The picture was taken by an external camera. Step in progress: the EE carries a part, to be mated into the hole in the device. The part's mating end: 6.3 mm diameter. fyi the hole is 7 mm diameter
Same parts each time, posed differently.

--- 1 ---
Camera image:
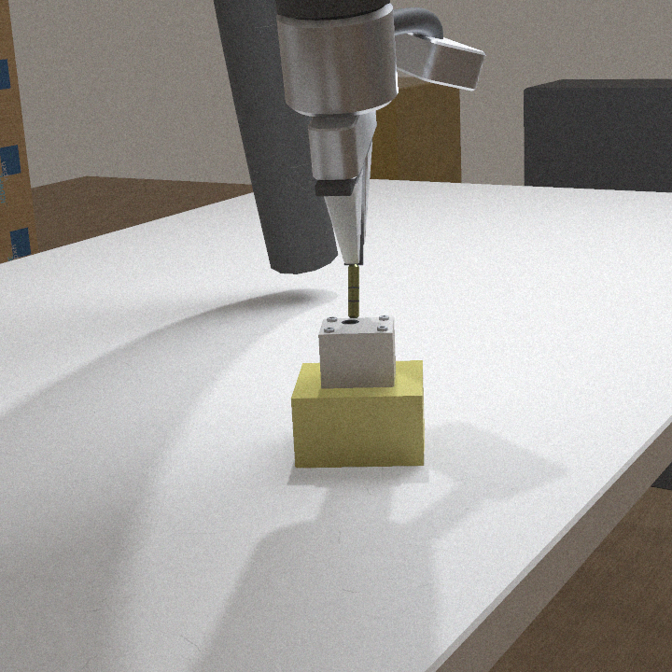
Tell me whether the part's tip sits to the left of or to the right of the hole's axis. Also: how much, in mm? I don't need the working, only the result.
2.0 mm right
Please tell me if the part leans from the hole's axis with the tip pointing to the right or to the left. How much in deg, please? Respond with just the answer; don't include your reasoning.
3° left
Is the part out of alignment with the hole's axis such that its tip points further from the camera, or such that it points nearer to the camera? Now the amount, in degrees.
18° nearer
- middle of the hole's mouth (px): (350, 322)
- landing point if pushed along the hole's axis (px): (353, 319)
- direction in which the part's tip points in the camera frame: [0.00, 1.00, -0.02]

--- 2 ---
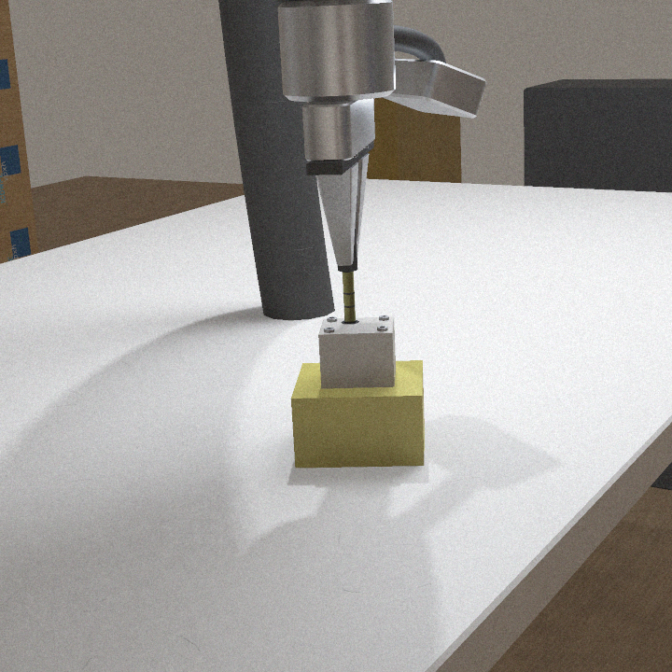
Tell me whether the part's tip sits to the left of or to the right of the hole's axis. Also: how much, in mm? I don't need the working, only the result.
0.0 mm
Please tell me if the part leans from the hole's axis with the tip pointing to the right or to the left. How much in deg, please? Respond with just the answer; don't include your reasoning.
0°
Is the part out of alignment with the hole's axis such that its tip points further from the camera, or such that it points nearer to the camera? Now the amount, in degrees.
0°
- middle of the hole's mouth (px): (350, 322)
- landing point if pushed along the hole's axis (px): (350, 322)
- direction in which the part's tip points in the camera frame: [0.05, 0.96, 0.28]

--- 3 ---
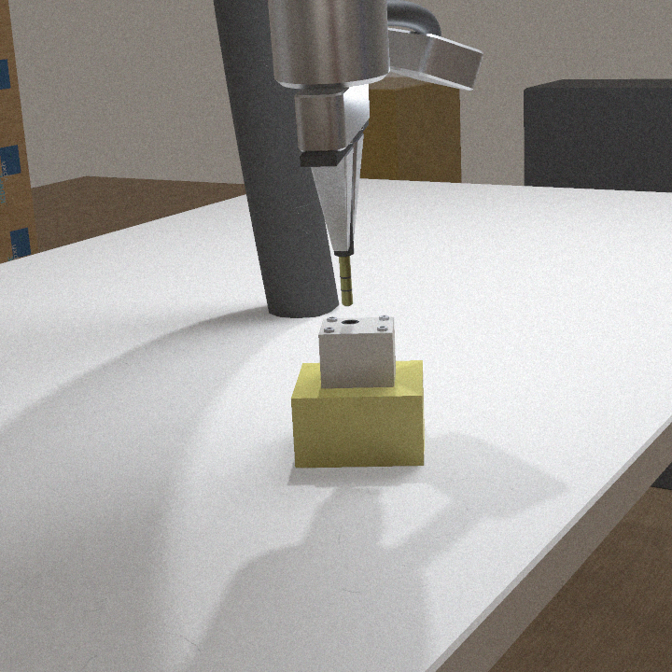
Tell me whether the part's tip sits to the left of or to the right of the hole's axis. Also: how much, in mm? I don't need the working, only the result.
1.0 mm left
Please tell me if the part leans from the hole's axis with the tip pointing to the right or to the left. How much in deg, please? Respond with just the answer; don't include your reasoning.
1° right
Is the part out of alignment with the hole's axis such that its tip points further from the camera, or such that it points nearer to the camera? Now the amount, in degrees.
5° further
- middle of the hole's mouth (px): (350, 322)
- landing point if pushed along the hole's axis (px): (348, 323)
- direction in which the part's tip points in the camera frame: [0.06, 0.93, 0.36]

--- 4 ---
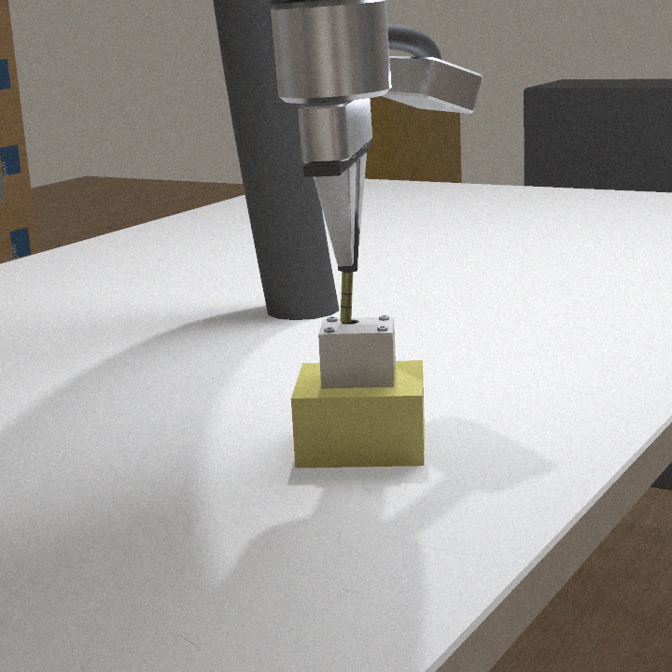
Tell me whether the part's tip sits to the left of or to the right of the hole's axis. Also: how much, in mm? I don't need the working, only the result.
2.5 mm left
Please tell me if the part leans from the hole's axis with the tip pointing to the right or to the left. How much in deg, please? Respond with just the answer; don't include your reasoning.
5° left
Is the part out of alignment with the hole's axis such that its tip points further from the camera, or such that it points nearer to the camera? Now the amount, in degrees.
1° nearer
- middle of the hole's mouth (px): (350, 322)
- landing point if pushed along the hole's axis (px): (345, 323)
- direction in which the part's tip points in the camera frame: [-0.03, 0.96, 0.26]

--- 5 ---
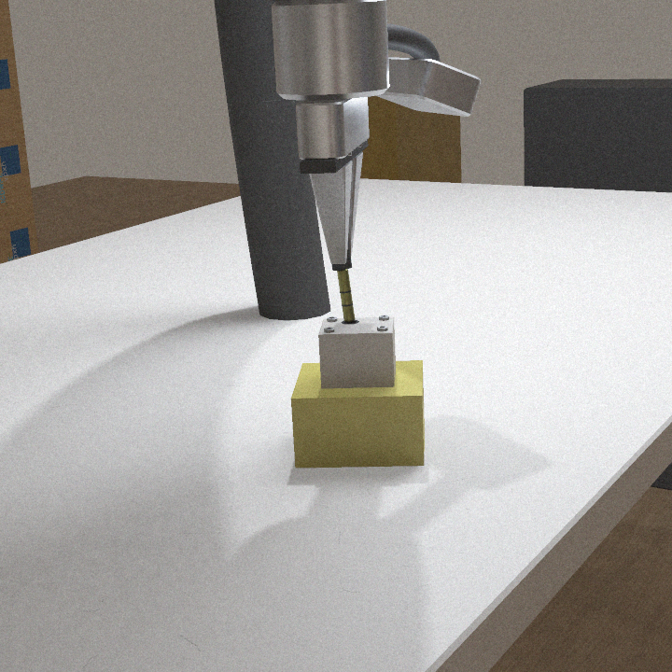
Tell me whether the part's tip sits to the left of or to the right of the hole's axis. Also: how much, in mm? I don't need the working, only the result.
0.3 mm left
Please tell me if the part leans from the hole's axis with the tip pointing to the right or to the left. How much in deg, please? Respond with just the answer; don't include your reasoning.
5° right
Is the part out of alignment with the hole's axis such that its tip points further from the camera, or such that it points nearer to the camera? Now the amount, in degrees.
4° nearer
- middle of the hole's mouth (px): (350, 322)
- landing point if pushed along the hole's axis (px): (349, 323)
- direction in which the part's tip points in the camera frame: [0.14, 0.97, 0.21]

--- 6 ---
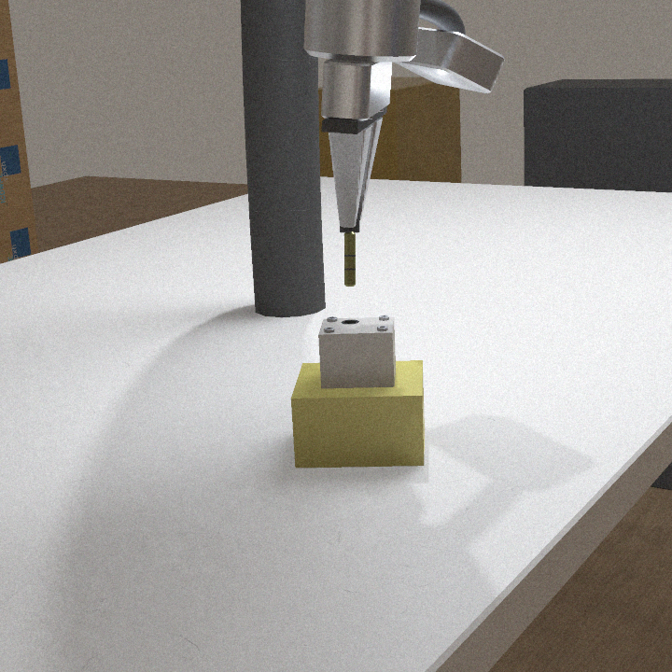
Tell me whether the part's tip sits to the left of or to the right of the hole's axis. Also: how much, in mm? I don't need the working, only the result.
0.9 mm right
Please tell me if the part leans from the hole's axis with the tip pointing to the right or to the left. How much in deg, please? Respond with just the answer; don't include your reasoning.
2° left
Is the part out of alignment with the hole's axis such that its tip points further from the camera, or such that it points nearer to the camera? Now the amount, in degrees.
15° nearer
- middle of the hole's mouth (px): (350, 322)
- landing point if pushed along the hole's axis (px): (351, 323)
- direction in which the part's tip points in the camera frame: [0.01, 1.00, 0.02]

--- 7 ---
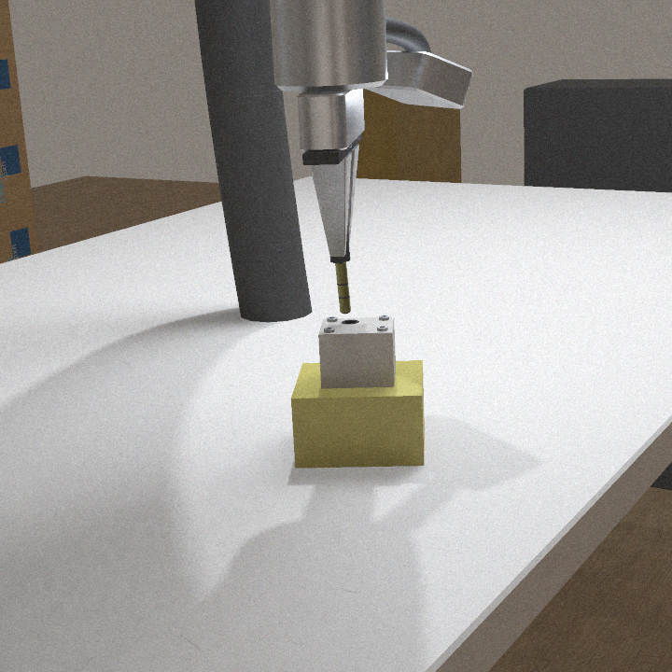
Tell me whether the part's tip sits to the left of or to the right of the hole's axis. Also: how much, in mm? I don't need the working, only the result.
2.3 mm left
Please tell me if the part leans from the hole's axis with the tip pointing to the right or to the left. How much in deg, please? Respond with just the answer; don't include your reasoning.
3° right
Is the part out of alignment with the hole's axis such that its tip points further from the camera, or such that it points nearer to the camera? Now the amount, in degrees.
0°
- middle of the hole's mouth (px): (350, 322)
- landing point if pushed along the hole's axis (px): (346, 322)
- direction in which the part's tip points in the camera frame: [0.10, 0.95, 0.28]

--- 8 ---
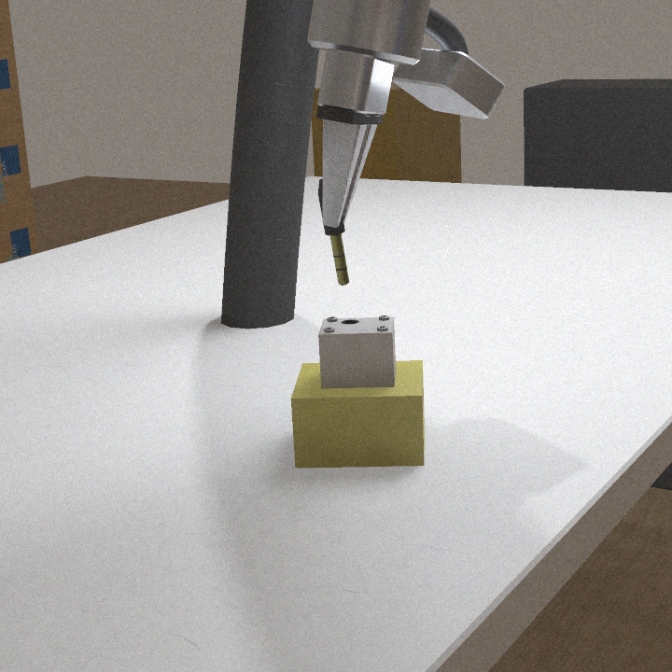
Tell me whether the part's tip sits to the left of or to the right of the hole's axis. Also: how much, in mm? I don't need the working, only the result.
2.4 mm left
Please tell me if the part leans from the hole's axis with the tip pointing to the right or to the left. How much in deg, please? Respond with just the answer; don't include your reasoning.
7° right
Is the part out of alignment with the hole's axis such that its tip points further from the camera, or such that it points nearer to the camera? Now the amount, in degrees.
5° further
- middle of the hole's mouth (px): (350, 322)
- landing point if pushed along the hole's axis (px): (346, 324)
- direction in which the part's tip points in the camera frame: [0.16, 0.92, 0.35]
